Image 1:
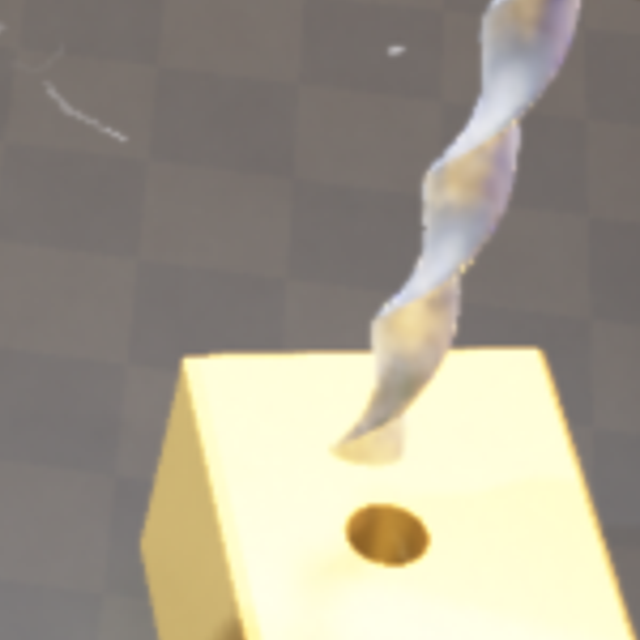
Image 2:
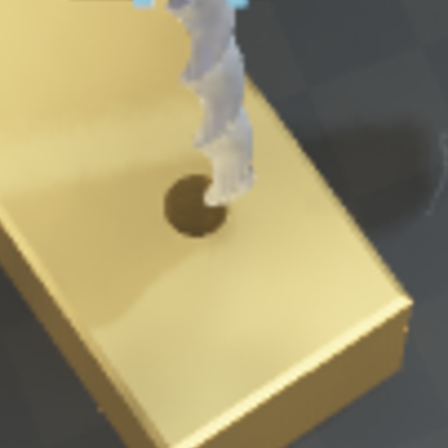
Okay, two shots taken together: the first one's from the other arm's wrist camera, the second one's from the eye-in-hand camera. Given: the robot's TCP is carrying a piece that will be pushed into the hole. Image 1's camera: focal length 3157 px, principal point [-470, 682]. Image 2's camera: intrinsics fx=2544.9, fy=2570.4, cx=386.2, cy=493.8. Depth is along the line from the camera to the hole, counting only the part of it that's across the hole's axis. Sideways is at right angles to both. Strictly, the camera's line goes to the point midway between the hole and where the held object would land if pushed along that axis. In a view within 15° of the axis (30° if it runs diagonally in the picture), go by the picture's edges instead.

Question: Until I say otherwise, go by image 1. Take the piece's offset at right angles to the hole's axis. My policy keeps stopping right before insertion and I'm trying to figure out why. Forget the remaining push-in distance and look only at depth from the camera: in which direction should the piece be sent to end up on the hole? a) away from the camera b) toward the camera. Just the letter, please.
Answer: b

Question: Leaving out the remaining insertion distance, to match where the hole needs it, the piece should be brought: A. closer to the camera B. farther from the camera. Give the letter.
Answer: A

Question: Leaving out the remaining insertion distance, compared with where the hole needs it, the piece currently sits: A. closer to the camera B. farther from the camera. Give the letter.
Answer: B

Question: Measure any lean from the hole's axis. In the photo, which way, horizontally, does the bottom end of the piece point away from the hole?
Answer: Left

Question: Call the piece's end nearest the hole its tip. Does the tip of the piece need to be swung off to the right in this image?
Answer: Yes.

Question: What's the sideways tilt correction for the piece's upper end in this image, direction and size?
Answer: Left, 3°

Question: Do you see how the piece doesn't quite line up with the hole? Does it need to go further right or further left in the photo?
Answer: It needs to go further right.
